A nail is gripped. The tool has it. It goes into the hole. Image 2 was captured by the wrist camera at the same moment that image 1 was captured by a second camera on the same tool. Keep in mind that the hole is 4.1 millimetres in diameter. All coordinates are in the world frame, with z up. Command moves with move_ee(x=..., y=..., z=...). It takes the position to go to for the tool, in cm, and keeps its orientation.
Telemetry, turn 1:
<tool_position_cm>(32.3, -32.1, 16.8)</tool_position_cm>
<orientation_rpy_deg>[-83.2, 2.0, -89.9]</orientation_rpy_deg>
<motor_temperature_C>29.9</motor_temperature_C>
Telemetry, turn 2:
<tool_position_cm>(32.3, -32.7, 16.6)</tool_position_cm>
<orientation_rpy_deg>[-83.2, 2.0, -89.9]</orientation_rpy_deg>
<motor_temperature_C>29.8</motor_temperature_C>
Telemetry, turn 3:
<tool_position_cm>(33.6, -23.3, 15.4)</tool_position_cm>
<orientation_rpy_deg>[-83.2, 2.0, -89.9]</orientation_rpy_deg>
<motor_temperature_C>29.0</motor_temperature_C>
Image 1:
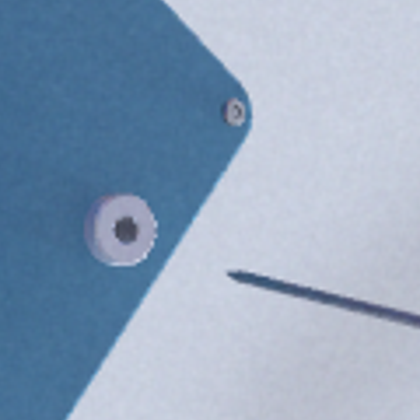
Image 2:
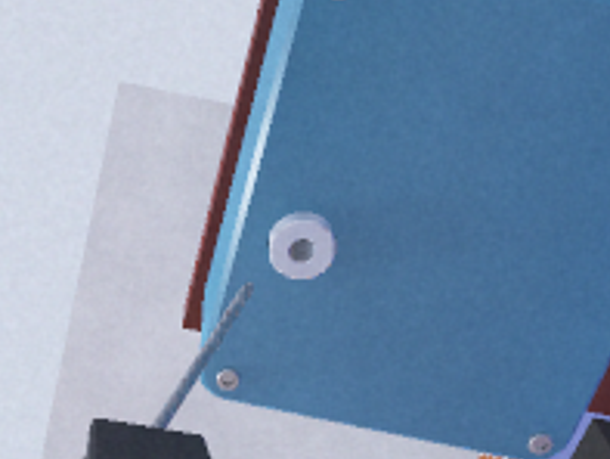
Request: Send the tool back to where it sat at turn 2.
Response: move_ee(x=32.3, y=-32.7, z=16.6)
